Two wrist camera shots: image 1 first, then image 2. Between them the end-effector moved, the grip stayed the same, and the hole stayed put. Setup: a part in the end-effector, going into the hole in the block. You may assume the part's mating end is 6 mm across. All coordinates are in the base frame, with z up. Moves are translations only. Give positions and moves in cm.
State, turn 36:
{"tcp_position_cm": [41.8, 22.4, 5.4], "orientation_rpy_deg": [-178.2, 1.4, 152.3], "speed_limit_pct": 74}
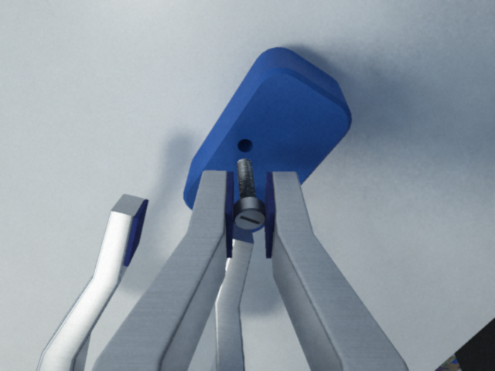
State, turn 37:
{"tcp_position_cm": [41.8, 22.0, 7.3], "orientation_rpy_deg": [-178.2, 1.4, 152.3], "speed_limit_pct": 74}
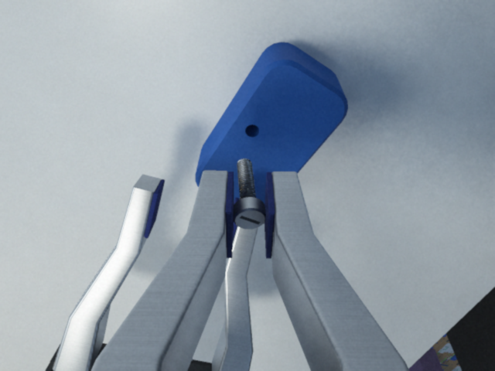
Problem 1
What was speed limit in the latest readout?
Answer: 74%
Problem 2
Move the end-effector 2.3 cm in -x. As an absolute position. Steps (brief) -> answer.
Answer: Now at [41.8, 22.0, 7.3]
Move by [-2.3, 0.0, 0.0]
x: 41.8 - 2.3 = 39.5
y: 22.0 + 0.0 = 22.0
z: 7.3 + 0.0 = 7.3
Final answer: [39.5, 22.0, 7.3]
